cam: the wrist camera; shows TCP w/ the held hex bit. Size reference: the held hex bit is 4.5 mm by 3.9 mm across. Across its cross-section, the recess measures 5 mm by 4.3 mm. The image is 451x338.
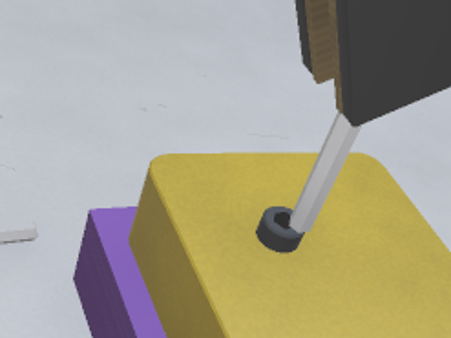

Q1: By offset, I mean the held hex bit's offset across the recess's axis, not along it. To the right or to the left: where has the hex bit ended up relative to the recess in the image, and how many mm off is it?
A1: To the right, 2.7 mm

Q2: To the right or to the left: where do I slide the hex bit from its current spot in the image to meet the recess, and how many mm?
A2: To the left, 2.7 mm

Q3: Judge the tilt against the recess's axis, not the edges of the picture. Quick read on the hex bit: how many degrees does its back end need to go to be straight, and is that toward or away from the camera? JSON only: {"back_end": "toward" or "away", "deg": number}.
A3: {"back_end": "away", "deg": 8}

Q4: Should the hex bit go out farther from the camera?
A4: Yes

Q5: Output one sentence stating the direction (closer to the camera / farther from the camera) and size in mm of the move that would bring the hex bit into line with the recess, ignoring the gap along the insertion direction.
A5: Move it 1.6 mm farther from the camera.

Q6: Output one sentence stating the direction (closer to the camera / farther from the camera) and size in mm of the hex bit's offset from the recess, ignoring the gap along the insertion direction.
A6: The hex bit is 1.6 mm closer to the camera.
